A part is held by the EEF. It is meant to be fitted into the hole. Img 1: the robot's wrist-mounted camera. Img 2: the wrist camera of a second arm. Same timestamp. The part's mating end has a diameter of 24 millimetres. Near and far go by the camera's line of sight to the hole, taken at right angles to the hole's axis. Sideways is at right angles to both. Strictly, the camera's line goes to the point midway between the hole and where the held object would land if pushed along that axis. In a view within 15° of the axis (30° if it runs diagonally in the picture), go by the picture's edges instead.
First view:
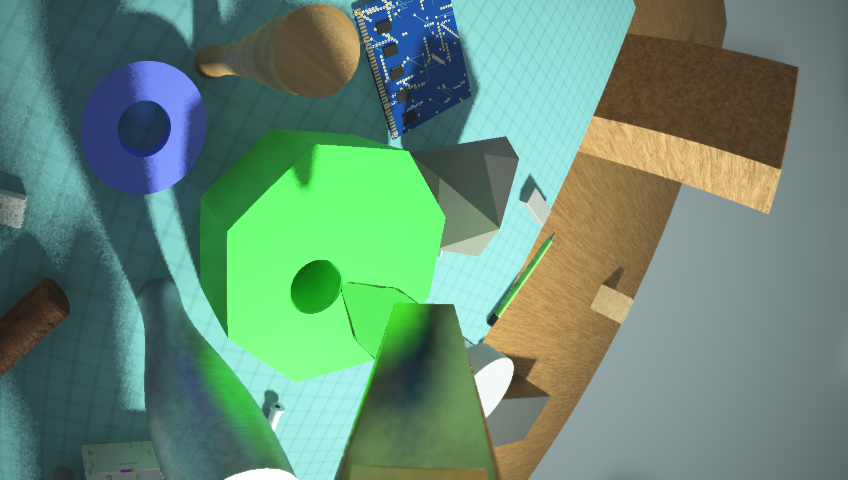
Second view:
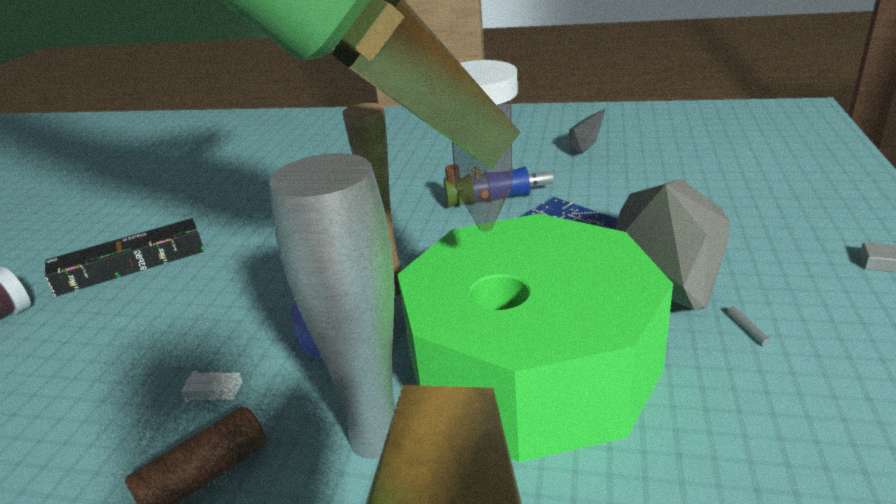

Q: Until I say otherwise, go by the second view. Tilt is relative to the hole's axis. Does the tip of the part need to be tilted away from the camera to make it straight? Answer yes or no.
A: no
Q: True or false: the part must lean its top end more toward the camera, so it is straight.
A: False
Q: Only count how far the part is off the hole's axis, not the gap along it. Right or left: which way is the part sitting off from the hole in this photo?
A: left
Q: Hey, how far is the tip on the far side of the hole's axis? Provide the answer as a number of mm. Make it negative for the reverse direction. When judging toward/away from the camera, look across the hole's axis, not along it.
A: 11
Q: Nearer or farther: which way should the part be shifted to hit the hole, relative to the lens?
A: Nearer
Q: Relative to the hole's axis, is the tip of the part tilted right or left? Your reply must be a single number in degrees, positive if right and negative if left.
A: -1
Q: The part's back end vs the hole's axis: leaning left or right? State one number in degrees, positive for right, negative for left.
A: 1
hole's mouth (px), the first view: (317, 286)
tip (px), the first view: (347, 288)
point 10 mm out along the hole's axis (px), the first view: (328, 297)
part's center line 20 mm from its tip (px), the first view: (377, 315)
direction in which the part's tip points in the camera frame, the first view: [-0.65, -0.39, 0.65]
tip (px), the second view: (485, 227)
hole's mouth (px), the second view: (499, 291)
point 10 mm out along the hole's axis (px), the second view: (498, 272)
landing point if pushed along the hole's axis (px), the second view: (488, 277)
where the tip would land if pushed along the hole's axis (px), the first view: (316, 262)
